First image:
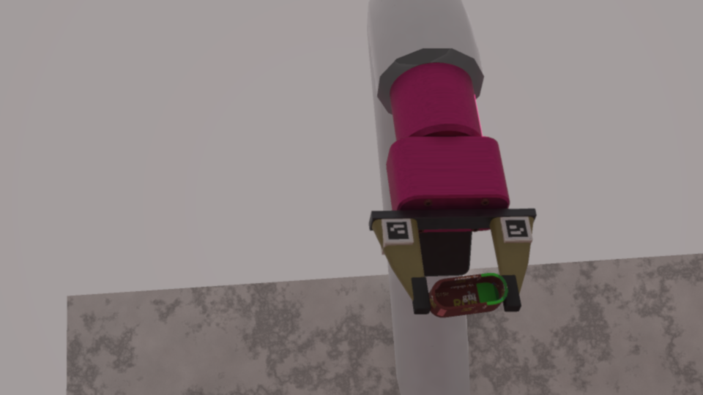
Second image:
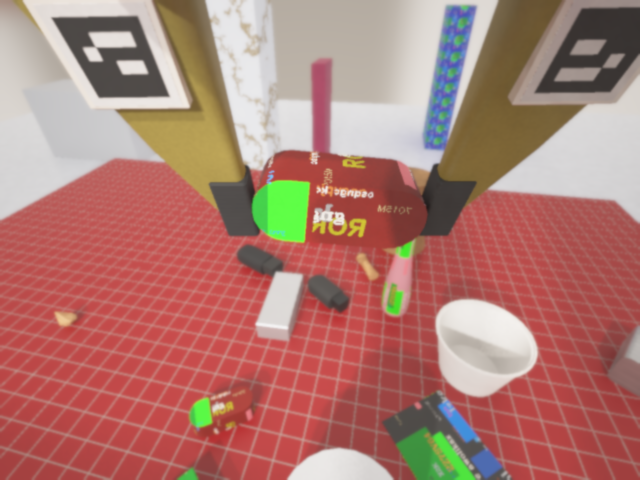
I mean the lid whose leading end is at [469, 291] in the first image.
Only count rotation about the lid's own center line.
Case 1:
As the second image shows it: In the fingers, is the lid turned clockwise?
yes

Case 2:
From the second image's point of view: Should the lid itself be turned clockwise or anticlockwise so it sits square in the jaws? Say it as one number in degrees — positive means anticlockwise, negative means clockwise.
6

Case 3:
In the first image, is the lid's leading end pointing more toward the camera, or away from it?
toward
